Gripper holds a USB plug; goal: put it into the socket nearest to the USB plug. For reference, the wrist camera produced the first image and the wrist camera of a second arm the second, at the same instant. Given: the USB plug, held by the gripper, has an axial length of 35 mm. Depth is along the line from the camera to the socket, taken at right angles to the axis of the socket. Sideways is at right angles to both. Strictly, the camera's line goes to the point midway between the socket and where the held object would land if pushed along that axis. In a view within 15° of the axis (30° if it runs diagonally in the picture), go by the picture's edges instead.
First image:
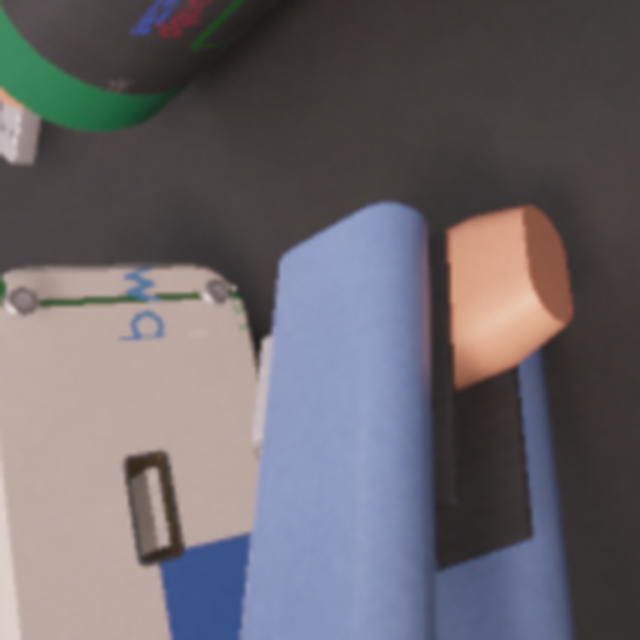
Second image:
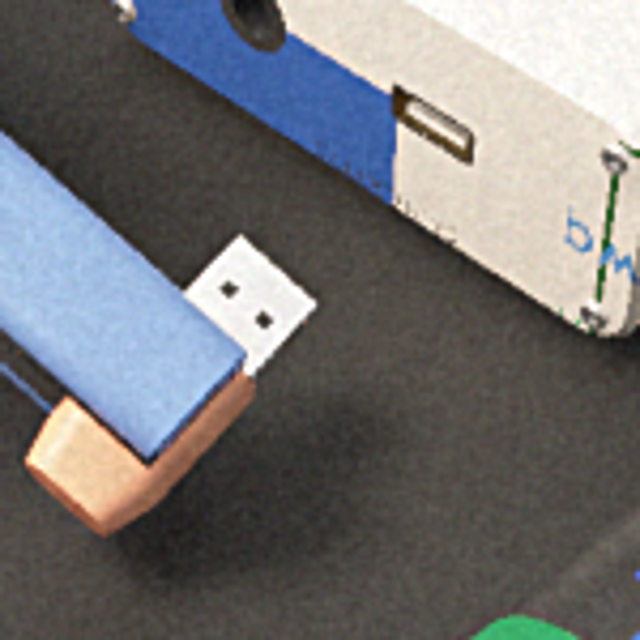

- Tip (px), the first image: [272, 396]
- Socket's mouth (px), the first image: [153, 506]
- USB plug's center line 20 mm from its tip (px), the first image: [417, 326]
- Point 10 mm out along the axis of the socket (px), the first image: [189, 486]
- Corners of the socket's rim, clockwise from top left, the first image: [127, 460], [163, 454], [180, 553], [142, 562]
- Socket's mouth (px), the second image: [432, 124]
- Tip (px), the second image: [276, 275]
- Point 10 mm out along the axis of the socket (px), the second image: [378, 164]
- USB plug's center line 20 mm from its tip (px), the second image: [160, 399]
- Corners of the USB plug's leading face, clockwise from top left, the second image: [240, 235], [318, 304], [312, 314], [235, 246]
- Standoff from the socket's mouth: 32 mm
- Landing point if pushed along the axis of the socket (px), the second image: [457, 138]
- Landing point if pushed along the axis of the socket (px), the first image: [146, 474]
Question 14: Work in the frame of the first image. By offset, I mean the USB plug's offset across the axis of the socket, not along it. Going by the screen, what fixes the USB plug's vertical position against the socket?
Bring it lower
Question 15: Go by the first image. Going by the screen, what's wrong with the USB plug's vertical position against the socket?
It's high
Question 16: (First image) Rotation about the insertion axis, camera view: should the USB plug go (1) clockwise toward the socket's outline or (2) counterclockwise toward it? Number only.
2
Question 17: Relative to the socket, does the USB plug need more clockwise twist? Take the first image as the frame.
No.
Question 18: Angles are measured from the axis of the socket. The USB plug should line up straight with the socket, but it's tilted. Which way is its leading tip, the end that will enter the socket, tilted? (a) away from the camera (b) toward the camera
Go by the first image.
b
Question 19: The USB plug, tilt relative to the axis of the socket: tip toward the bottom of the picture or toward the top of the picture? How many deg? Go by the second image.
9° up
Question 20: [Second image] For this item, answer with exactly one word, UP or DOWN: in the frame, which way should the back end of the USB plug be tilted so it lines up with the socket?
UP
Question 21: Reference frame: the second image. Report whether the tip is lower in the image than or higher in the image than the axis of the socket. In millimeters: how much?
3 mm lower
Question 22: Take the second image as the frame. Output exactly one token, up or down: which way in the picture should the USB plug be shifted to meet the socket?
up
